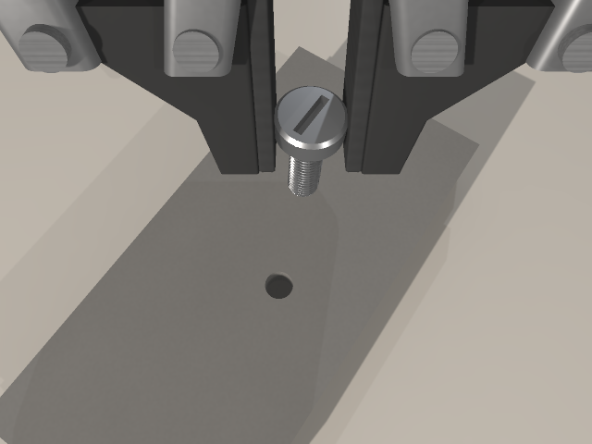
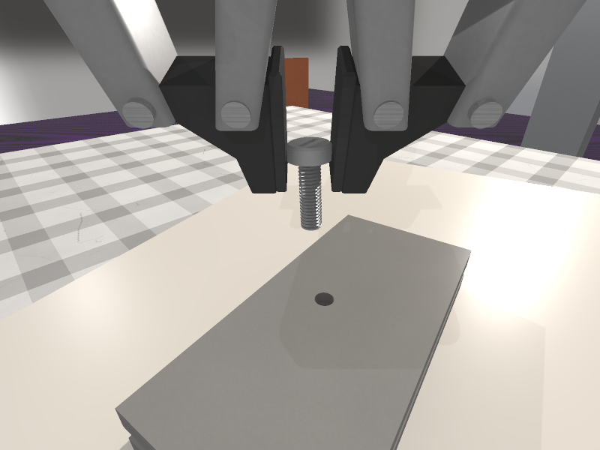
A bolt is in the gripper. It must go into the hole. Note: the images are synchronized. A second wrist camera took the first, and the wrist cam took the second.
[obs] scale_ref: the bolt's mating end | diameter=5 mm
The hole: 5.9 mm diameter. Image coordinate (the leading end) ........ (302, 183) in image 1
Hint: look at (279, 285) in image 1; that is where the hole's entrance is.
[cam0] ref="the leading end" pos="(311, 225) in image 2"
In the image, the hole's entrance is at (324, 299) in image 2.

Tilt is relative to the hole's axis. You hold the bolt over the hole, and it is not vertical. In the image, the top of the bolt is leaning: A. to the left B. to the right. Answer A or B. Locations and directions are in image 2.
A
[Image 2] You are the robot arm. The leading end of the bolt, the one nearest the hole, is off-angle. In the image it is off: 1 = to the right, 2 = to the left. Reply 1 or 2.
1
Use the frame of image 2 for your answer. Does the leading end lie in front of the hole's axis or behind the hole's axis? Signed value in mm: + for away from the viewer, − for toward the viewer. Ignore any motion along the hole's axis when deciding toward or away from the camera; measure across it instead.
-9.0
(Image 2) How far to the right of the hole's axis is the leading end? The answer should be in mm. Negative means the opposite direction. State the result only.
-4.1
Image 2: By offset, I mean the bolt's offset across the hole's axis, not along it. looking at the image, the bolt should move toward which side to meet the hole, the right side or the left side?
the right side
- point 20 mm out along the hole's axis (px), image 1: (275, 255)
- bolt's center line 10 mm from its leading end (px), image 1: (306, 152)
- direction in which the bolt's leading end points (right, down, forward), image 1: [-0.04, 0.37, 0.93]
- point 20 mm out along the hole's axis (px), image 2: (326, 243)
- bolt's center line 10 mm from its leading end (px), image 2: (310, 186)
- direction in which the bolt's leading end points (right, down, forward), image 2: [0.04, 0.87, 0.49]
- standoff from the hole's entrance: 30.3 mm
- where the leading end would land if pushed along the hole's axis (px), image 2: (309, 320)
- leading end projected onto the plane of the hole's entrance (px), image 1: (301, 246)
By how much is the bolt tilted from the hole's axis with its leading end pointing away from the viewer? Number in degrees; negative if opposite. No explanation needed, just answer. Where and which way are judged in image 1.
0
